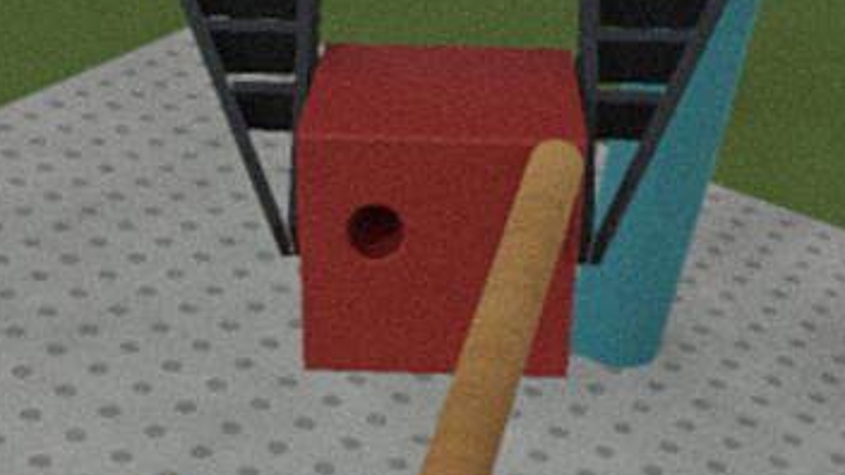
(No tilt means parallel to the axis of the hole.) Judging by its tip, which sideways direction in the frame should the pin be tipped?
Left

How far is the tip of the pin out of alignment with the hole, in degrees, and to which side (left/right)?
11 degrees, right

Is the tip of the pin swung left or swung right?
It's swung right.

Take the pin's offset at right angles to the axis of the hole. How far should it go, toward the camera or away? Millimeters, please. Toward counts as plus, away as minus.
-8.5 mm

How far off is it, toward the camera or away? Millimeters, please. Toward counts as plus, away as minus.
+8.5 mm

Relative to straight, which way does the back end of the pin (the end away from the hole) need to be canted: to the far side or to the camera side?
Camera side

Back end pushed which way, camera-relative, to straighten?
Toward the camera.

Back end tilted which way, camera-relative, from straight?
Away from the camera.

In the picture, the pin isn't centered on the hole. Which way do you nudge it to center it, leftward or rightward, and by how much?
Leftward, 19.5 mm

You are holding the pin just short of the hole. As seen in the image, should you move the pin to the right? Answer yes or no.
No
